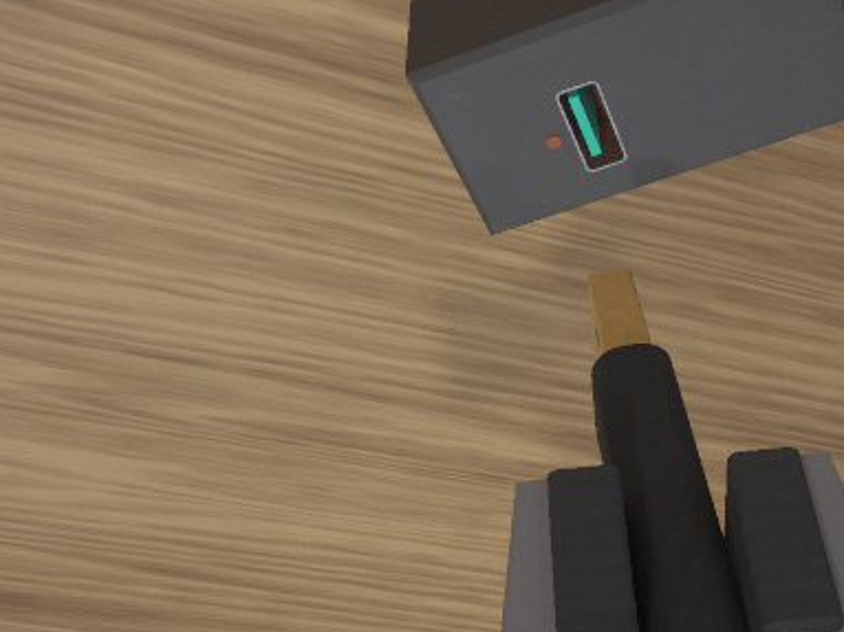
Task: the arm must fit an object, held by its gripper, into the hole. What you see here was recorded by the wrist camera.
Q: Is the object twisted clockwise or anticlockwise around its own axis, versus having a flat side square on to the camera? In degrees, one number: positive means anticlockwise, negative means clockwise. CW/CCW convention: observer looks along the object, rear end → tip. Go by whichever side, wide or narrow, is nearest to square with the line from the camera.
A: -8

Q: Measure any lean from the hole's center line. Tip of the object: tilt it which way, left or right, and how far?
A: 4° to the right

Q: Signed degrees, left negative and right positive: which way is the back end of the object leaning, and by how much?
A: +4°

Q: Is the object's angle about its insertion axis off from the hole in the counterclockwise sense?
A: No.

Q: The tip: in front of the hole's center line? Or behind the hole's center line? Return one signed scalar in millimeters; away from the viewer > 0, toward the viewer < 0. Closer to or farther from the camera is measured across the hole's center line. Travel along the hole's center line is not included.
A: -3

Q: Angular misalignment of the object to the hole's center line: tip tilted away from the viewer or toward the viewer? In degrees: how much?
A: 1 deg away

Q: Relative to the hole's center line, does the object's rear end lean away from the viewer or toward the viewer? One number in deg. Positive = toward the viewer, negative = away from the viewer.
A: 1
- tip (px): (611, 314)
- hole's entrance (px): (592, 127)
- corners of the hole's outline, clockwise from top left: (556, 95), (595, 81), (625, 158), (589, 170)
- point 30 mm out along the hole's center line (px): (612, 275)
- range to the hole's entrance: 15.1 cm
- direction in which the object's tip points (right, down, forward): [-0.15, -0.68, 0.72]
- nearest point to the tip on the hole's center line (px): (621, 336)
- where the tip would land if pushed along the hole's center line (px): (584, 106)
